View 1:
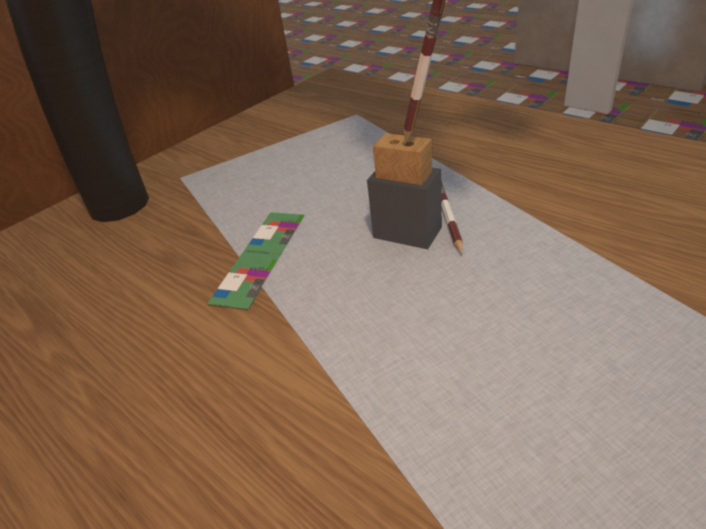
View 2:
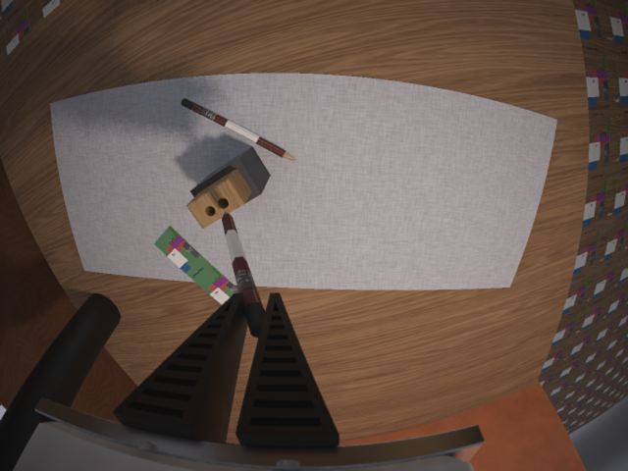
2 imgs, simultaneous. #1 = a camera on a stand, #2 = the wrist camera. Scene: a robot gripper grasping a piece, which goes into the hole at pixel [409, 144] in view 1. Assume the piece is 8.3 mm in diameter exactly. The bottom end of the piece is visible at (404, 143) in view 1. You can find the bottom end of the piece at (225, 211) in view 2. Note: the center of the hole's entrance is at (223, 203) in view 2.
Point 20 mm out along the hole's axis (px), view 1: (407, 121)
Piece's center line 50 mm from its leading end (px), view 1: (416, 93)
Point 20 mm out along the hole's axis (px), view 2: (216, 212)
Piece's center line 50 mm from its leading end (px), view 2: (232, 236)
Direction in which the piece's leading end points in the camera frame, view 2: [-0.35, -0.40, 0.85]
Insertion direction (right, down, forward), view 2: [-0.01, -0.44, 0.90]
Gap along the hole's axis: 2.7 mm
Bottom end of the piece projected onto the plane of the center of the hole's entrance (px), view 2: (226, 209)
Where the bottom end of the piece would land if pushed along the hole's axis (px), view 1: (405, 146)
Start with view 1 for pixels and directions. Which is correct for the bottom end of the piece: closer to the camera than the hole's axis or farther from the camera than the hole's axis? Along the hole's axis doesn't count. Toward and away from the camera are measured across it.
Closer
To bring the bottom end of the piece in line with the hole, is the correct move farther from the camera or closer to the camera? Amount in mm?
Farther, 4.6 mm
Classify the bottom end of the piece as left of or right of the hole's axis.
Left
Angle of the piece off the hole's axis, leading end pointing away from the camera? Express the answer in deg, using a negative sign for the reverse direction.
16
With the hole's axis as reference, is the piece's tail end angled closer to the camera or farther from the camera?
Closer
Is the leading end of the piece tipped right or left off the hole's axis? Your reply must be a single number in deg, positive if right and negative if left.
-13
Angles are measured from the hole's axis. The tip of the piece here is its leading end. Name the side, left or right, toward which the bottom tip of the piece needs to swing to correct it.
right
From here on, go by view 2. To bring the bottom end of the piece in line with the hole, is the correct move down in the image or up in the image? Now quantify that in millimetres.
Up, 5.5 mm
